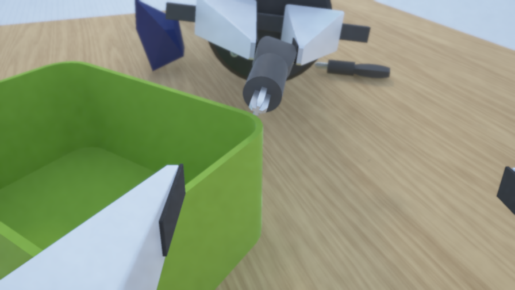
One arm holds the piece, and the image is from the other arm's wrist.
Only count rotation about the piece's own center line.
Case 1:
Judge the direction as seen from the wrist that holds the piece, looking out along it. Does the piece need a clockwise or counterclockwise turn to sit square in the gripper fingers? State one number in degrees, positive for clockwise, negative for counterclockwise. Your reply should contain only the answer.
10
